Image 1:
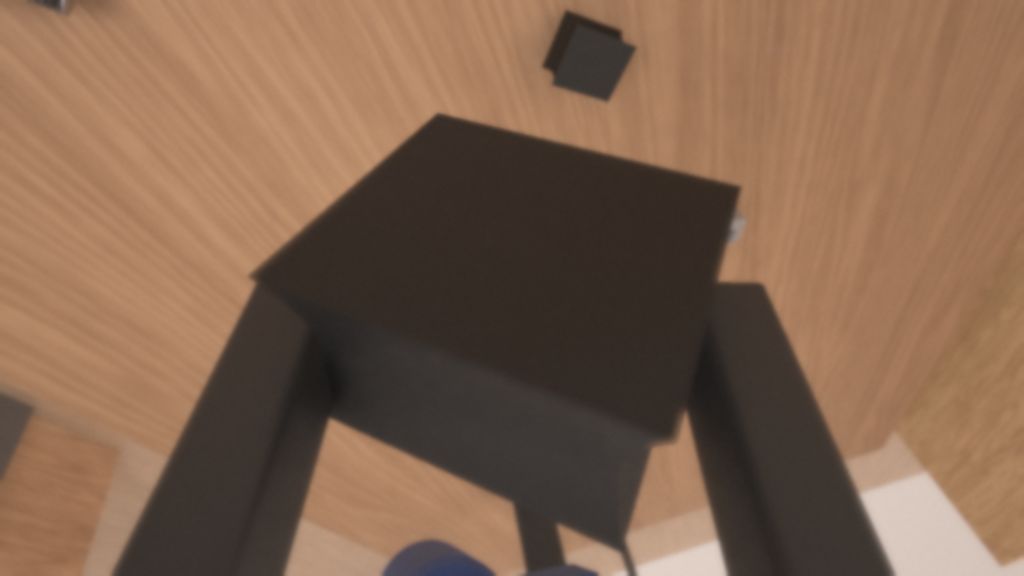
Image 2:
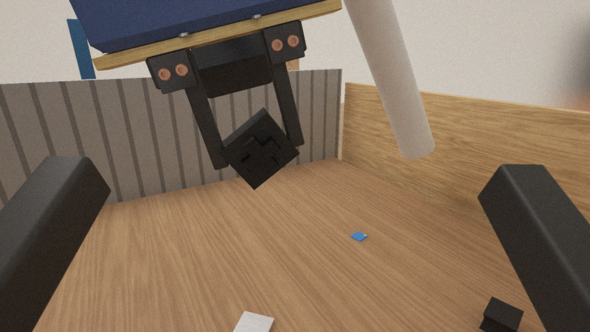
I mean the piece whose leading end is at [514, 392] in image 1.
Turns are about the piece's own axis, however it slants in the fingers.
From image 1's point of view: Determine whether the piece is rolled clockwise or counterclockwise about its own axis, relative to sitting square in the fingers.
clockwise
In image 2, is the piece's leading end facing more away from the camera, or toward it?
toward
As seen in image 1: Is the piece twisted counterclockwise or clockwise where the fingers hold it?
clockwise
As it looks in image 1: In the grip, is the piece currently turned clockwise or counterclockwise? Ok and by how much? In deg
clockwise, 24 deg
